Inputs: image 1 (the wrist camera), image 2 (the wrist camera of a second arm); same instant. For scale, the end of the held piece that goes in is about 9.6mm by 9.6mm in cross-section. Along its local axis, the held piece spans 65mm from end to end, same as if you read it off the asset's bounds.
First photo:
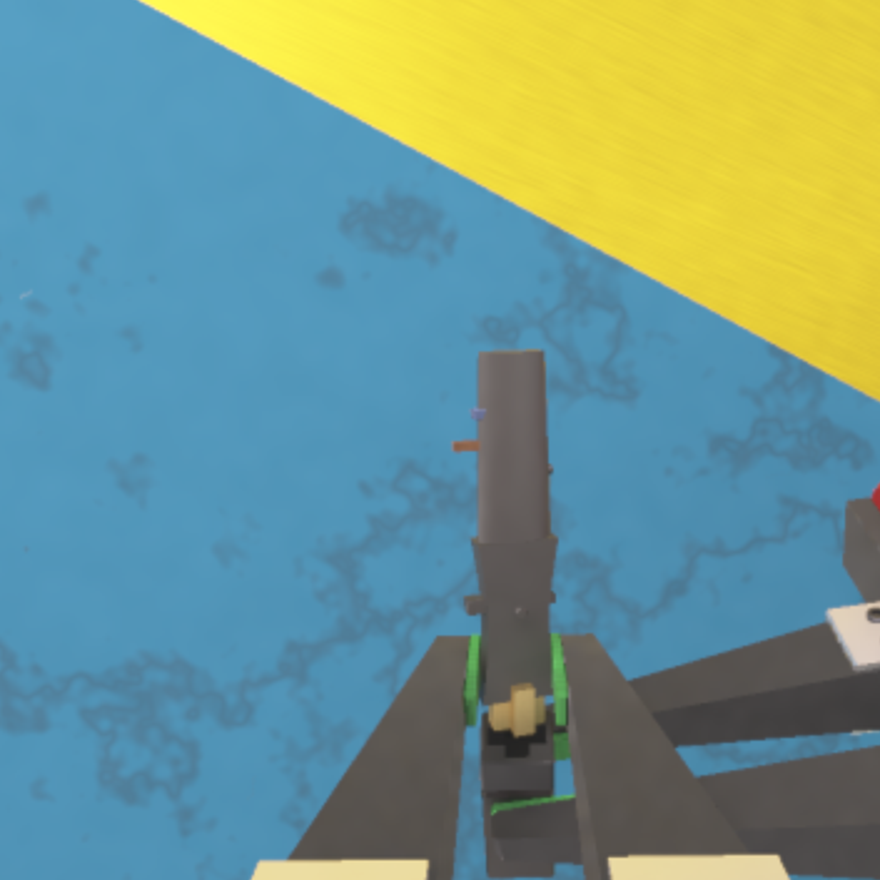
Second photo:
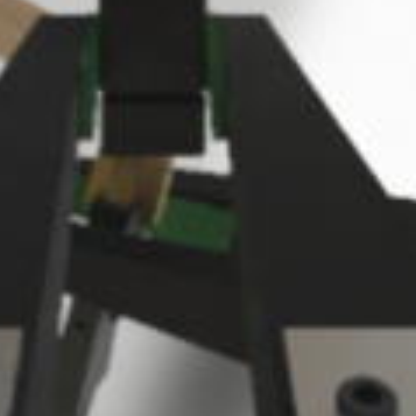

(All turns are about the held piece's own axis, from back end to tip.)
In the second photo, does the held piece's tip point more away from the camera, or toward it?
toward
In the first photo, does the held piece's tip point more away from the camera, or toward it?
away
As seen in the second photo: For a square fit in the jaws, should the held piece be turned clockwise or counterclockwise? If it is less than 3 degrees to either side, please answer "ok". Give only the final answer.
counterclockwise
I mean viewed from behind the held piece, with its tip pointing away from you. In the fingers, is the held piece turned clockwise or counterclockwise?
counterclockwise
